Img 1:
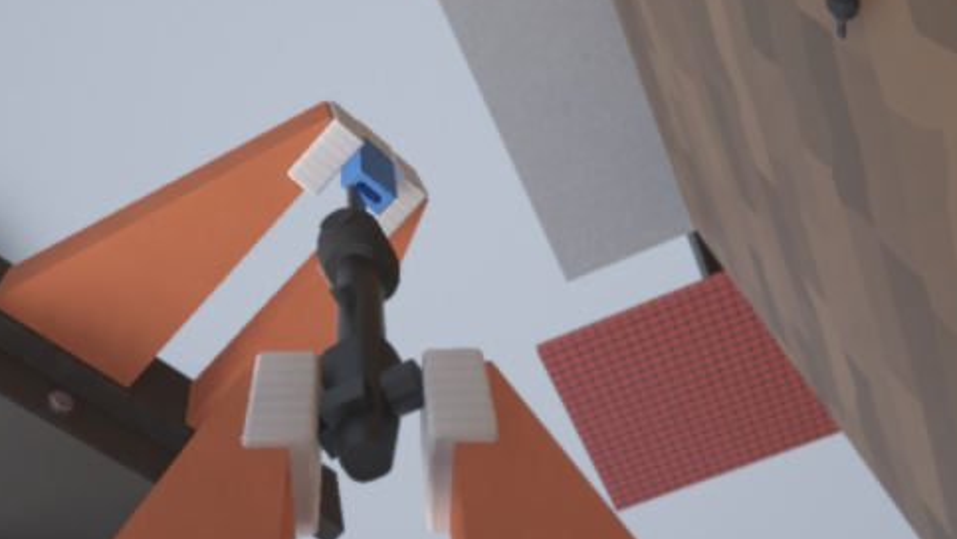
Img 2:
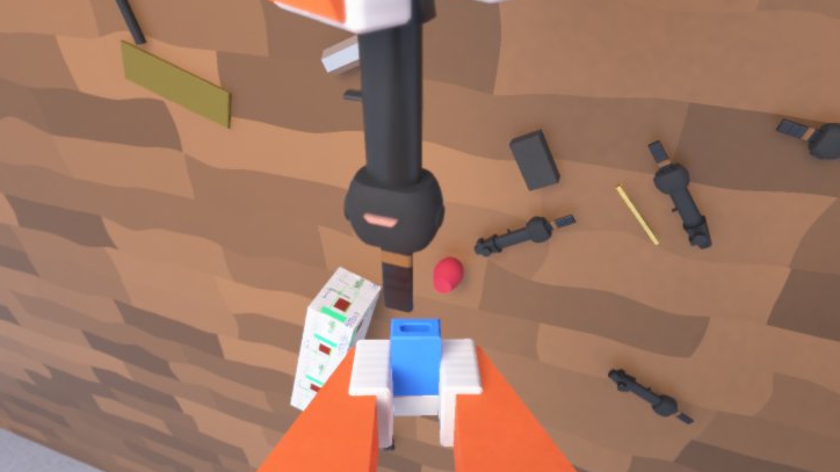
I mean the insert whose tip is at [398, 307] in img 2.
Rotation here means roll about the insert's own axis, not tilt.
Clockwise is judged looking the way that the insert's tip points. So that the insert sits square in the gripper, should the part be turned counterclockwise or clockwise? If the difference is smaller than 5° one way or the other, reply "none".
Clockwise
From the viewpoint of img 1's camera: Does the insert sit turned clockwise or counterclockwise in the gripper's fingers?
Counterclockwise
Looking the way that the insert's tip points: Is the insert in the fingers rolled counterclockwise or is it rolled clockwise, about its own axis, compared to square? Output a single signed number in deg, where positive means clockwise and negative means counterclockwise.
-26
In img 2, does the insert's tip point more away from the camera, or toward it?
Away
